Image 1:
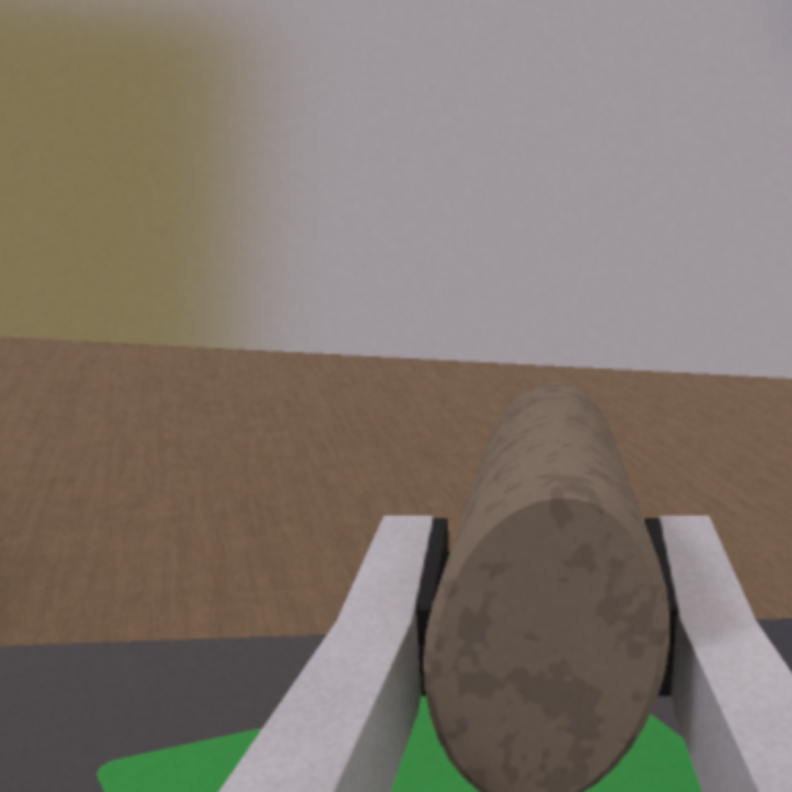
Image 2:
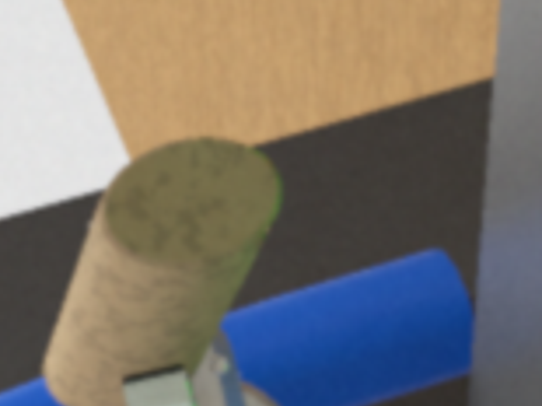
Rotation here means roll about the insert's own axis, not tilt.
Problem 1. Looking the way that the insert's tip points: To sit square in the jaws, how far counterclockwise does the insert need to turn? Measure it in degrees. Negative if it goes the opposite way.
+10
